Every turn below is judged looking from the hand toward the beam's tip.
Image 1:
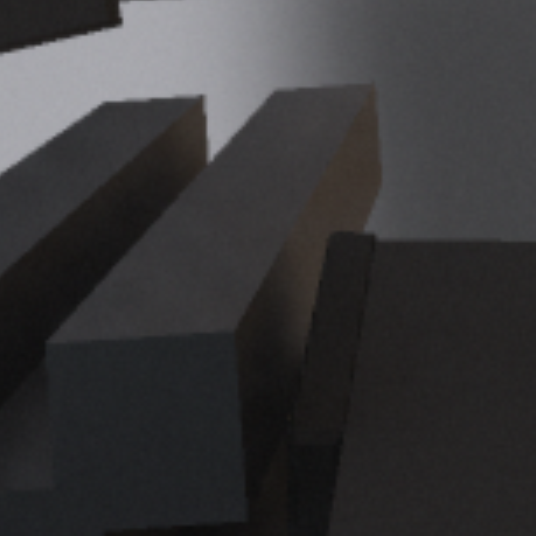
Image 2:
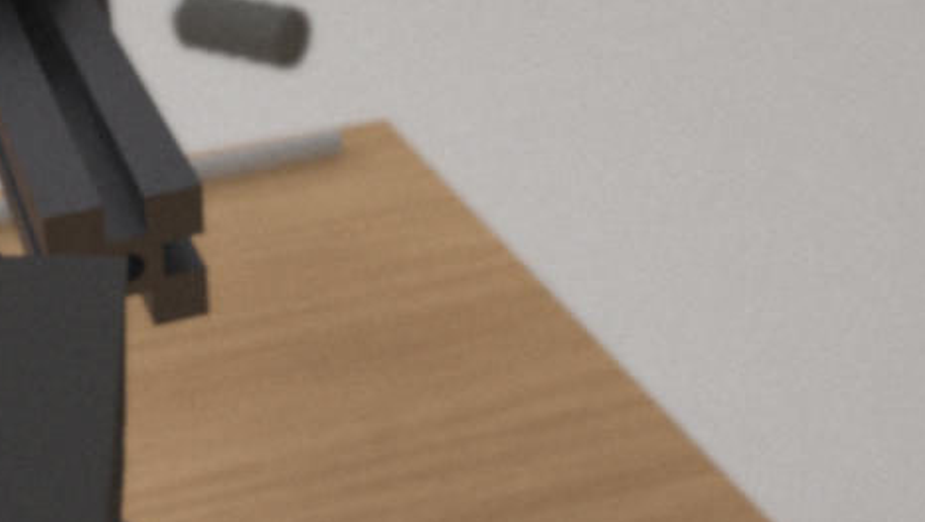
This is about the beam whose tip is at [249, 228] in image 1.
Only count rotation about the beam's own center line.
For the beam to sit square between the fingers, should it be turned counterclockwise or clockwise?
clockwise
